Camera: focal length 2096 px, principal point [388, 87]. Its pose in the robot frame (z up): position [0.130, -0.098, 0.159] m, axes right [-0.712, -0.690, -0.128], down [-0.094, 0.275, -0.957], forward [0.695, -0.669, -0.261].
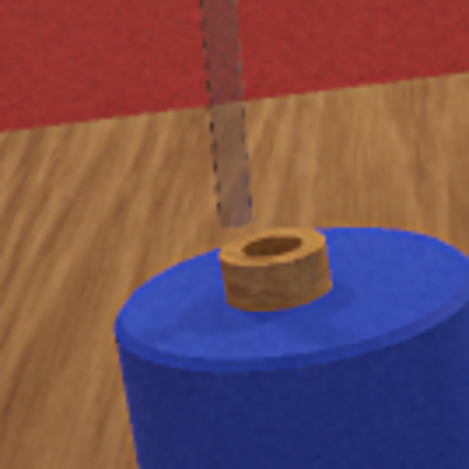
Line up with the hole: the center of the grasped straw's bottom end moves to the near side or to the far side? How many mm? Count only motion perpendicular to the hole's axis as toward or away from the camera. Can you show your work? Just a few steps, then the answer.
Tip at [235, 219], hole at [272, 246]
Gap along the axis ≈ 5.2 mm
Pushed straight in, it lands at [240, 249]
Its miss has a component of 1.4 px to the far side
Scale that way ≈ 2.0 px/mm
Offset = 1.4 / 2.0 = 0.7 mm
So: 0.7 mm to the near side
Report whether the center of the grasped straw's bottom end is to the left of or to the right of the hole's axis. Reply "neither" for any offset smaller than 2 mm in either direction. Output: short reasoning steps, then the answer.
Tip at [235, 219], hole at [272, 246]
Gap along the axis ≈ 5.2 mm
Pushed straight in, it lands at [240, 249]
Its miss has a component of 31.9 px left
Scale that way ≈ 6.16 px/mm
Offset = 31.9 / 6.16 = 5.2 mm
So: left
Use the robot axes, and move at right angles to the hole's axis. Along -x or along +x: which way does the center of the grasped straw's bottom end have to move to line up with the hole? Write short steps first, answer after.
Move right ≈ 5.2 mm, along [-0.64, -0.77, 0.00]
Move to the far side ≈ -0.7 mm, along [0.77, -0.64, 0.00]
x: 5.2 × -0.64 + -0.7 × 0.77 = -3.9 mm
So: -x
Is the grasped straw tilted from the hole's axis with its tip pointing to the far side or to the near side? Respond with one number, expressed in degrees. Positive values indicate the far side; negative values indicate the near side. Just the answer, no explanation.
7
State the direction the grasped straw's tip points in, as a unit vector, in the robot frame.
[0.14, -0.03, -0.99]
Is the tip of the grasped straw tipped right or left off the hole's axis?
left
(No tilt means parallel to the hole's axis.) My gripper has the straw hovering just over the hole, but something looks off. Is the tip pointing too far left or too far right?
Too far left.
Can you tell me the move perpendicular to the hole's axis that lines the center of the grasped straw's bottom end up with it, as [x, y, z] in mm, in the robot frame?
[-3.9, -3.5, 0.0]
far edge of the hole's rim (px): [270, 236]
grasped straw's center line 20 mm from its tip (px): [226, 106]
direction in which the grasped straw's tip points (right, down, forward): [0.05, 0.92, 0.38]
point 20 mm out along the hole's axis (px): [254, 129]
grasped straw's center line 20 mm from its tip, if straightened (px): [217, 102]
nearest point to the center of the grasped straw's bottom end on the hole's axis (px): [267, 216]
